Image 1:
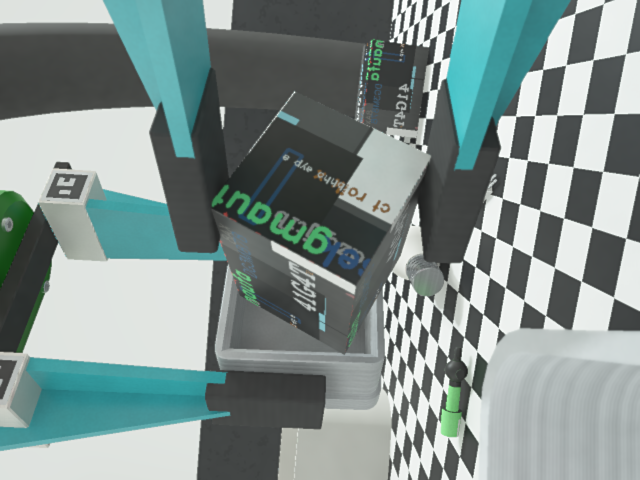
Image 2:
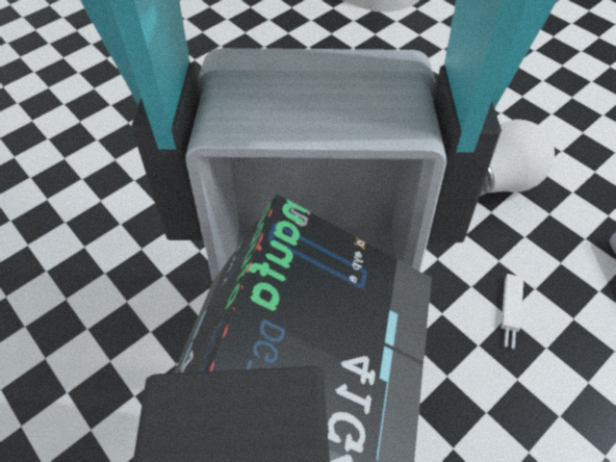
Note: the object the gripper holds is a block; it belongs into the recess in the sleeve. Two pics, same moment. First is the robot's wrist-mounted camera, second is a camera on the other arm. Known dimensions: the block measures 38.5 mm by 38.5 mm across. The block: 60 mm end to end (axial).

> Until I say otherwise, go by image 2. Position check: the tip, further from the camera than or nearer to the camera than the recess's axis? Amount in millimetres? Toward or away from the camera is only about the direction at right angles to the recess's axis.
Further, 5.9 mm

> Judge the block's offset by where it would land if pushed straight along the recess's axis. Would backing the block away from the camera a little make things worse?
Yes

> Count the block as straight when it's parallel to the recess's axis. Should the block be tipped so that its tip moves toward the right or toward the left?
Its tip should move toward the left.

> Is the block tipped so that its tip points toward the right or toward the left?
Its tip points toward the right.

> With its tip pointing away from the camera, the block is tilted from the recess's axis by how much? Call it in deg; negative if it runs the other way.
1

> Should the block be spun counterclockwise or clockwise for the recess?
Counterclockwise

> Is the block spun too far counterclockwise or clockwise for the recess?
Clockwise

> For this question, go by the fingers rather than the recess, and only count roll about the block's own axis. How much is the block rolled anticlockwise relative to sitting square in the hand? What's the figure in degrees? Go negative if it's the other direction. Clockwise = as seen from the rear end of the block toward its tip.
-28

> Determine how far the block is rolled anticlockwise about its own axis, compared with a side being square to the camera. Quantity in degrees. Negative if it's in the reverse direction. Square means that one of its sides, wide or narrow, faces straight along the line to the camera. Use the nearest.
-19
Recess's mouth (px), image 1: (303, 287)
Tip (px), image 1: (321, 275)
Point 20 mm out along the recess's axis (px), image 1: (303, 253)
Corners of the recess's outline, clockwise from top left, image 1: (245, 232), (369, 237), (371, 351), (228, 345)
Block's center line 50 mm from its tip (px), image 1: (322, 202)
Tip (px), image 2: (314, 278)
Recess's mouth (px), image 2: (315, 236)
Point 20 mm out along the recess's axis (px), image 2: (314, 307)
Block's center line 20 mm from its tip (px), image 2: (294, 352)
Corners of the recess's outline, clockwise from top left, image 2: (207, 163), (424, 165), (399, 292), (230, 290)
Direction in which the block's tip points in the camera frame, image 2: [0.21, -0.72, 0.67]
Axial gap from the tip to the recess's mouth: 8.1 mm
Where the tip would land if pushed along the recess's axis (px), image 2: (315, 251)
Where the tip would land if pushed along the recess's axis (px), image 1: (321, 288)
